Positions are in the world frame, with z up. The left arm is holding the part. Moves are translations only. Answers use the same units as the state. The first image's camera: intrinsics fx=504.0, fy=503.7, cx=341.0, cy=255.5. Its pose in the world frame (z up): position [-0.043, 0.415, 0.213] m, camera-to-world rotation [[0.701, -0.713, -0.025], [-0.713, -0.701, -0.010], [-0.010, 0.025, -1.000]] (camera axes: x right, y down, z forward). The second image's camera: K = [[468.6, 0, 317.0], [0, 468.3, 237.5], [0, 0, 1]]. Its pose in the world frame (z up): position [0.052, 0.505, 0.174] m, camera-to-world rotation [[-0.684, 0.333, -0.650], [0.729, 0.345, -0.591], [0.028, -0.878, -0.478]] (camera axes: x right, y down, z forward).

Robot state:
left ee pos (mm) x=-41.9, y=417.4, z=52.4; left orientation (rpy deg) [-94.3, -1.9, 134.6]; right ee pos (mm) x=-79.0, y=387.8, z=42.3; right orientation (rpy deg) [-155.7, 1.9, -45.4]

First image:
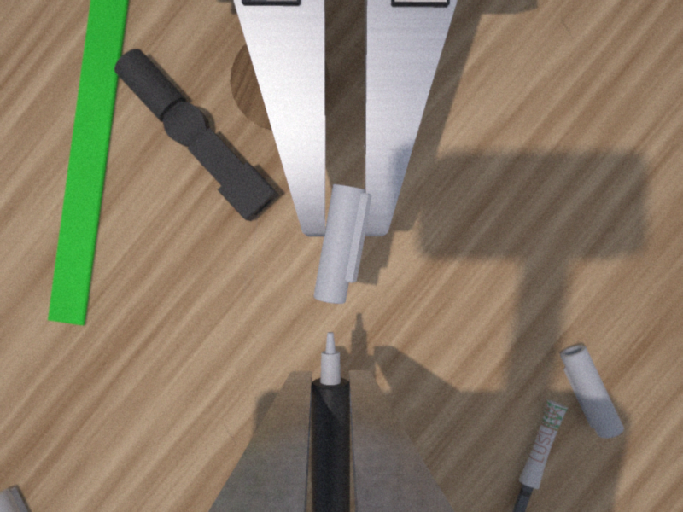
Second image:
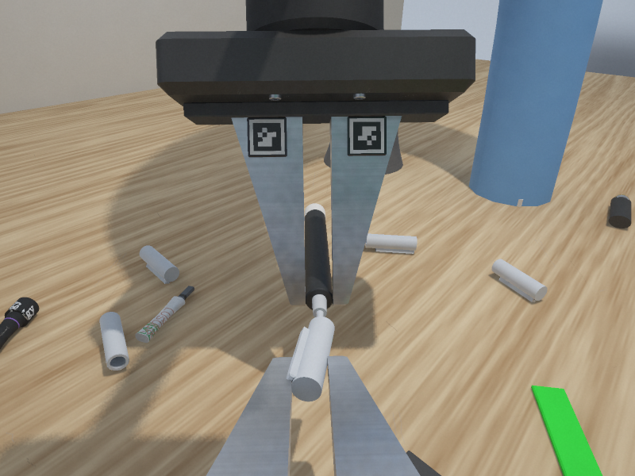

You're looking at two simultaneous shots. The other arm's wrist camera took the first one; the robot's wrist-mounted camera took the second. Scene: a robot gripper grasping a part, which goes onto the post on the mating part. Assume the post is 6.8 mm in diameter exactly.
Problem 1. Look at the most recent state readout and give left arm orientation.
[-94.3, -1.9, 134.6]

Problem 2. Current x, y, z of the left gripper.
x=-41.9, y=417.4, z=52.4
